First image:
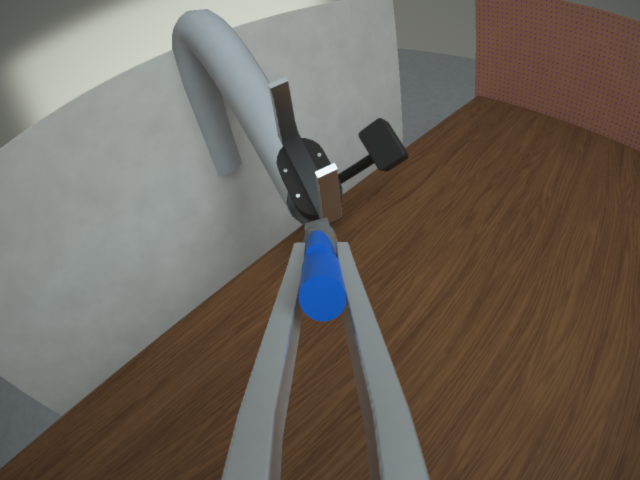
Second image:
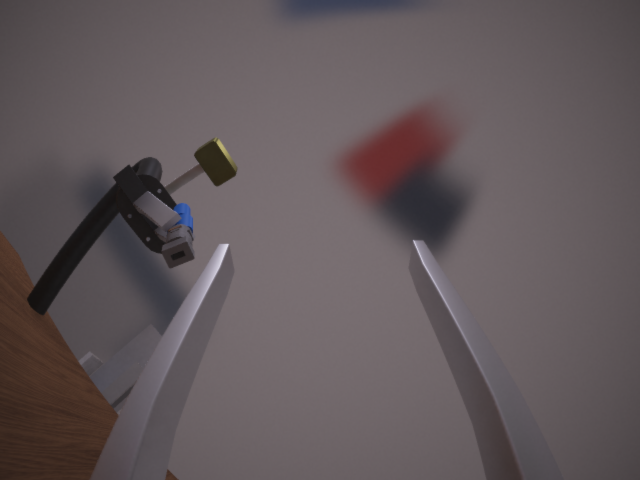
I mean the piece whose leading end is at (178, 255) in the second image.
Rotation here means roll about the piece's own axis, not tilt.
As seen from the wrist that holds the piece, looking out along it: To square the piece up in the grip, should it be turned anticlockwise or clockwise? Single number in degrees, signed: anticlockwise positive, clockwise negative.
-14
